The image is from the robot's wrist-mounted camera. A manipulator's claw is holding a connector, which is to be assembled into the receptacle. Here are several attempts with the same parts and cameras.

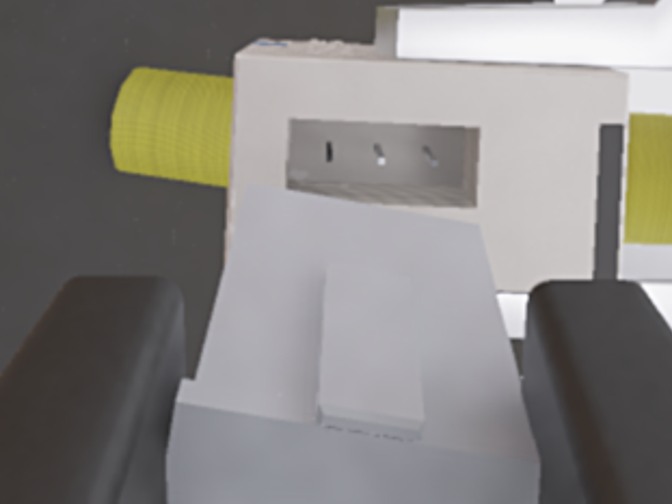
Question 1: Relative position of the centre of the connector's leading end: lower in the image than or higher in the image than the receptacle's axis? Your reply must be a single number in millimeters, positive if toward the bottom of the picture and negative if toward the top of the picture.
4

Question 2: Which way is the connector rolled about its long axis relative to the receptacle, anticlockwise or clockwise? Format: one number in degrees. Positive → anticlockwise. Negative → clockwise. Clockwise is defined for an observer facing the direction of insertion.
-8.1

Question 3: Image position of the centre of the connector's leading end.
[354, 244]

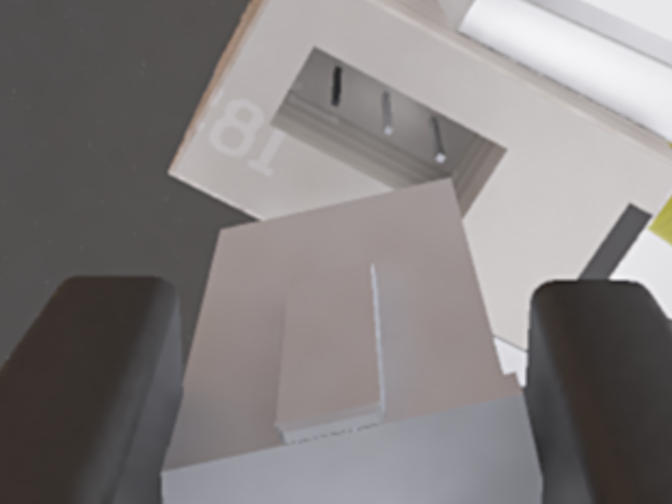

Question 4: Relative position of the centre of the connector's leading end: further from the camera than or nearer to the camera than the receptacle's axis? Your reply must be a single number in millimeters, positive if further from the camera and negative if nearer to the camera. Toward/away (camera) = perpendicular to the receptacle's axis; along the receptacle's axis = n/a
6

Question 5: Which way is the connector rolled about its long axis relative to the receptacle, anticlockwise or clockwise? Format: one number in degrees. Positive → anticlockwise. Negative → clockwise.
42.6

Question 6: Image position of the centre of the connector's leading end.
[346, 244]

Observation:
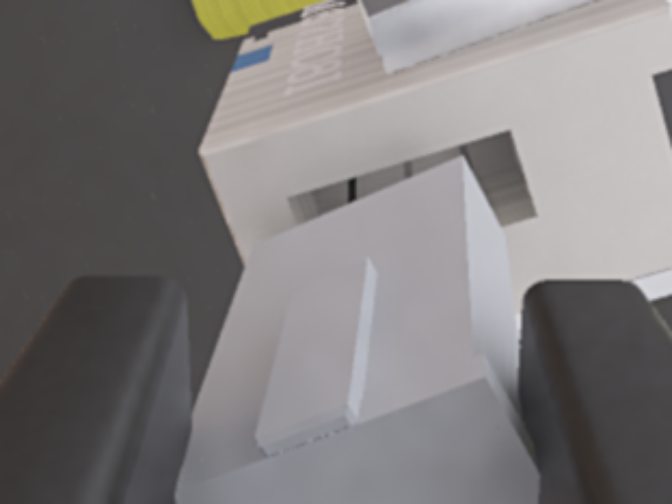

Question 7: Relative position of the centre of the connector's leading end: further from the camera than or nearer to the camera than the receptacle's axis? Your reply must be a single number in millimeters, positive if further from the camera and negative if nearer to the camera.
1

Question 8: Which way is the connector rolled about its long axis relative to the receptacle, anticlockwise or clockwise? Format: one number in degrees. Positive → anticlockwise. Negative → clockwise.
9.1

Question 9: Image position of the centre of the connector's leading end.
[377, 238]

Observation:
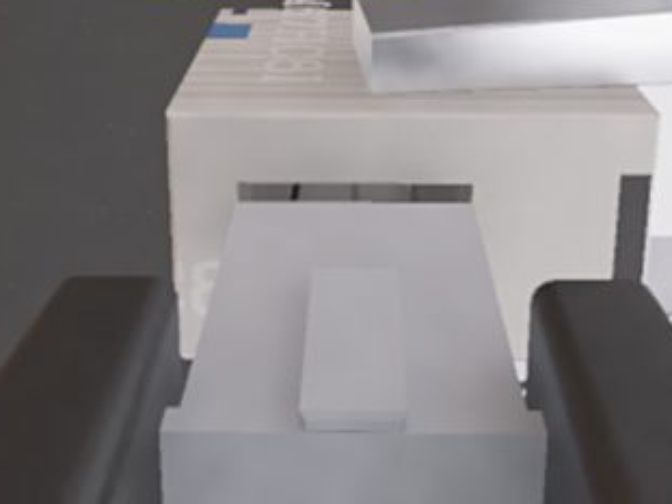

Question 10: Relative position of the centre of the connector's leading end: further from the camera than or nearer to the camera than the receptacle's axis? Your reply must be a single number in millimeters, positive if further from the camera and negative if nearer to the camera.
0

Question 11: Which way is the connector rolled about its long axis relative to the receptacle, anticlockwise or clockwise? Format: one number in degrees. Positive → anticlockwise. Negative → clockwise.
0.0

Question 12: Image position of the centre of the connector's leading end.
[354, 244]

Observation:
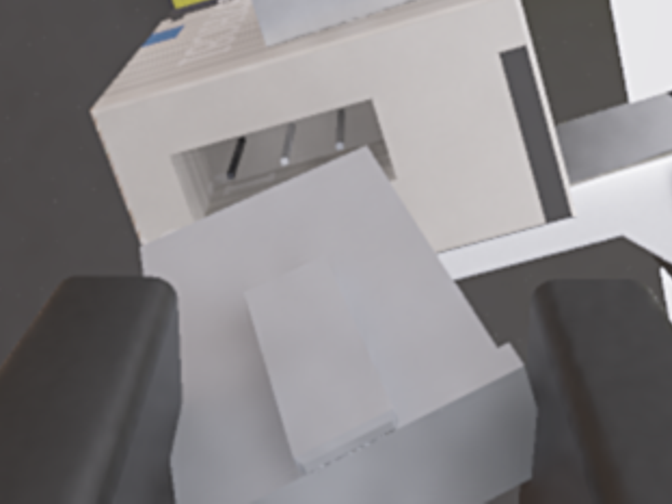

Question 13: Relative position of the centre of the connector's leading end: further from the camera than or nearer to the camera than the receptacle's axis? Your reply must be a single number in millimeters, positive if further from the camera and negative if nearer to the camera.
0

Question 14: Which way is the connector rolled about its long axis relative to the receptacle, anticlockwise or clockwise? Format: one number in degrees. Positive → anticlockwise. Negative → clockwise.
1.7

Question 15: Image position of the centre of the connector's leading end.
[271, 230]

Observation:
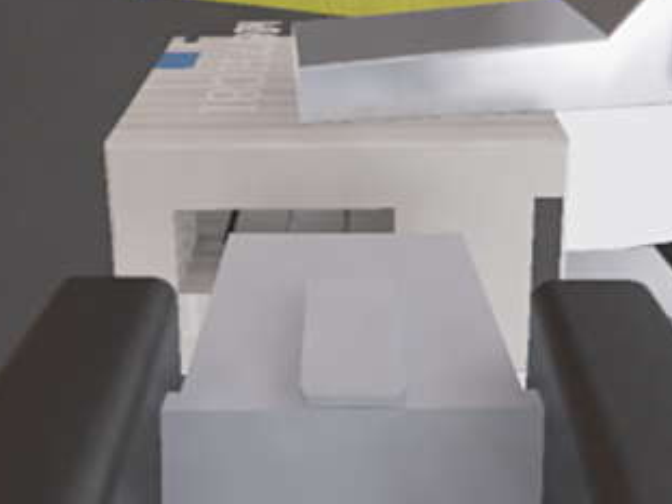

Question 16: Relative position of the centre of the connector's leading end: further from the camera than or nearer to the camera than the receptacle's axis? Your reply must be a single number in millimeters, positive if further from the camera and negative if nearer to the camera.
-2

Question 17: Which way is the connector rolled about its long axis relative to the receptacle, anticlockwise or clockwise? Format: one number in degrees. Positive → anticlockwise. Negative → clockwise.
-0.9

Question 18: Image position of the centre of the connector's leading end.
[346, 277]

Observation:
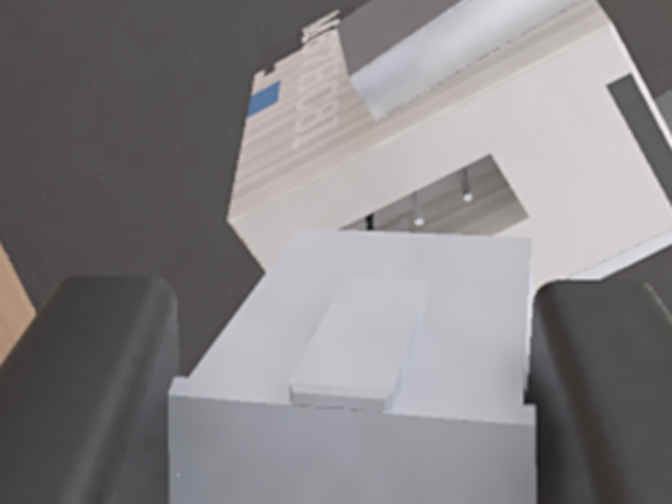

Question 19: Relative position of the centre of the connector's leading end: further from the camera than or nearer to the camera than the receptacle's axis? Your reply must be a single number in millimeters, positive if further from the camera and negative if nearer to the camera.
-5

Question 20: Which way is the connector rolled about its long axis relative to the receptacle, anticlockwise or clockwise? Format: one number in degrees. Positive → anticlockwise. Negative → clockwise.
-26.6

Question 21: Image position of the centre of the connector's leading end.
[414, 277]

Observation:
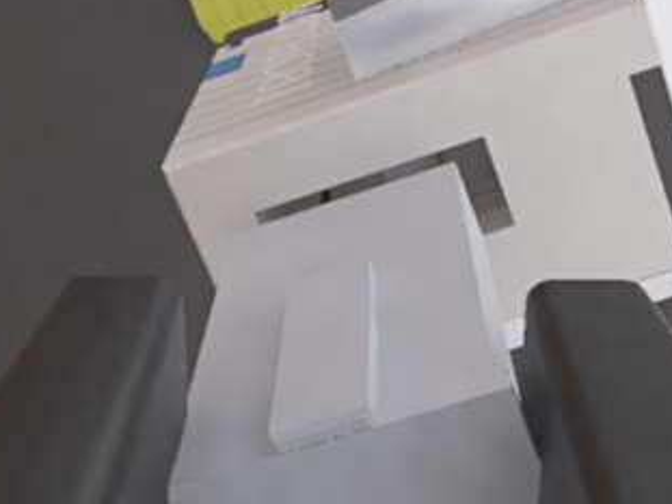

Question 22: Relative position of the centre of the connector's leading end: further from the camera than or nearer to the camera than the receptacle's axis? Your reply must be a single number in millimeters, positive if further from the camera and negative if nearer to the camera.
1

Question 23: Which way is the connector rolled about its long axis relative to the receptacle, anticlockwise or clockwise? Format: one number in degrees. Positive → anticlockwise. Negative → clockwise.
0.4

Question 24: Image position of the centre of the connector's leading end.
[358, 237]
